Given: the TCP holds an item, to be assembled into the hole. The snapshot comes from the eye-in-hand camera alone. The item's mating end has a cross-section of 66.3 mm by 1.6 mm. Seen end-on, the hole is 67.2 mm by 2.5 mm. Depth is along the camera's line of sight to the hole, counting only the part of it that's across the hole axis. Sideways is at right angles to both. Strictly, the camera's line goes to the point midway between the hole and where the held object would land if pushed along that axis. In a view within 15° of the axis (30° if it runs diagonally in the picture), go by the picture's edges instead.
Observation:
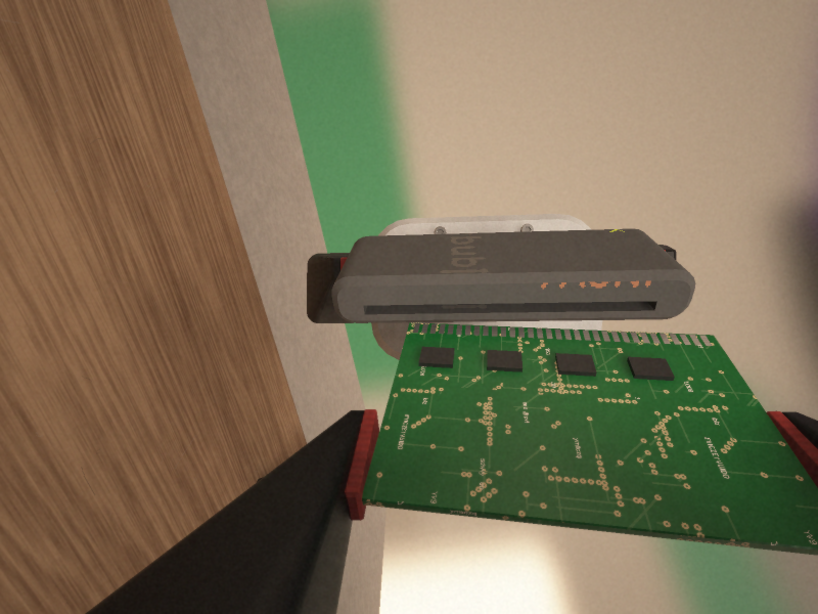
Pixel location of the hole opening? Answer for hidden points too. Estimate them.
(506, 308)

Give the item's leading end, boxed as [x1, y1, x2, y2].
[414, 322, 707, 340]

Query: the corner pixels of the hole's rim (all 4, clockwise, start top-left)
(365, 305), (655, 301), (652, 310), (366, 314)

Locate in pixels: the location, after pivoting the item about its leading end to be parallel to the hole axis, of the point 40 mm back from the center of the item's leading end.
(611, 482)

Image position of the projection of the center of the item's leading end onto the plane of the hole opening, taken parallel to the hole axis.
(549, 321)

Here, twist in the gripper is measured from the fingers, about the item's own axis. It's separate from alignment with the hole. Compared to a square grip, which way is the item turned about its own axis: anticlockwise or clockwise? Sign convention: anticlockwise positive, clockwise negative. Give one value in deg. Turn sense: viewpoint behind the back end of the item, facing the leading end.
0

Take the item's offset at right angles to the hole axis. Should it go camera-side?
Yes.

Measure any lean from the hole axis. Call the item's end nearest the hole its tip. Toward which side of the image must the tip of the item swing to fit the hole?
Left

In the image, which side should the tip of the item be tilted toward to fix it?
Left

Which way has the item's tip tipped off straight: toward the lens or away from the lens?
Toward the lens, by 2°.

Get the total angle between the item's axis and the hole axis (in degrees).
7°
